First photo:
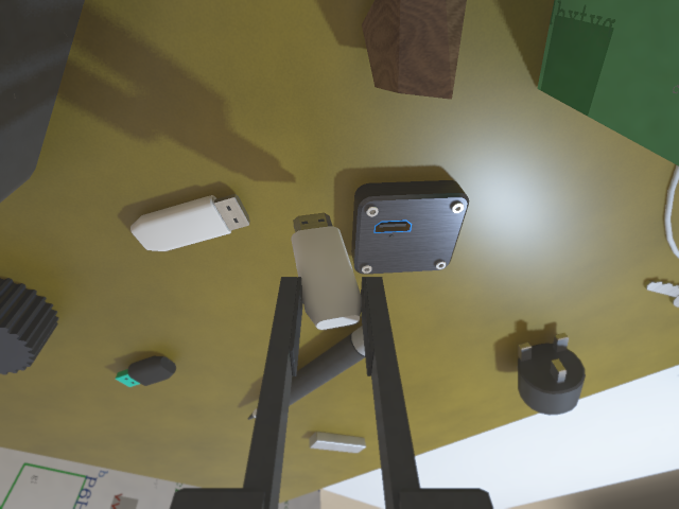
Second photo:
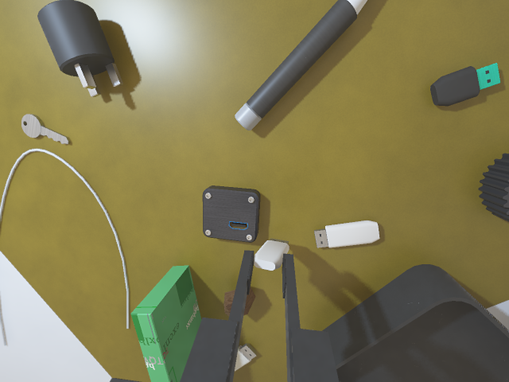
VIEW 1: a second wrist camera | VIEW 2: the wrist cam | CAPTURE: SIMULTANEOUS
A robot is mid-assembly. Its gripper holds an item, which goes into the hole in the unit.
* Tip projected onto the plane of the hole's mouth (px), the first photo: (310, 213)
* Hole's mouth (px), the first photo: (393, 226)

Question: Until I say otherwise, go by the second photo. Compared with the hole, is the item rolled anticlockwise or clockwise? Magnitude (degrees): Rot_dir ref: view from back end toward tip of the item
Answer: 0°

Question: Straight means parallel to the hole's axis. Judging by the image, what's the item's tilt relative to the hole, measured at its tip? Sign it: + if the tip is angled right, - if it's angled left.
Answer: 10°

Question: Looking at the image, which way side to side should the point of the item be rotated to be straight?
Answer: Left
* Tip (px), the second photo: (279, 242)
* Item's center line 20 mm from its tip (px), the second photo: (273, 250)

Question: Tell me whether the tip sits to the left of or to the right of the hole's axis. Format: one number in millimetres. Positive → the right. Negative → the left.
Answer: 34.4
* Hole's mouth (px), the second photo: (238, 225)
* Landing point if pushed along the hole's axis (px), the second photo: (279, 240)
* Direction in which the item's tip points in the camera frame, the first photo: [-0.21, -0.74, 0.64]
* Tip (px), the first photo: (311, 218)
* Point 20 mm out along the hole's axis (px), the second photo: (232, 236)

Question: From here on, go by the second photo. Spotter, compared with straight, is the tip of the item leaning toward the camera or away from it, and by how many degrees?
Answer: Away from the camera, 5°

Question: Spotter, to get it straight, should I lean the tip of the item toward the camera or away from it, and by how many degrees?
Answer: Toward the camera, 5°
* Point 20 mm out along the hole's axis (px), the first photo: (404, 259)
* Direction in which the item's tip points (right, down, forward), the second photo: [0.31, -0.10, 0.94]
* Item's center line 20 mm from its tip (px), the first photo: (321, 257)

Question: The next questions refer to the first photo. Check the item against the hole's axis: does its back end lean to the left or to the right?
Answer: Right
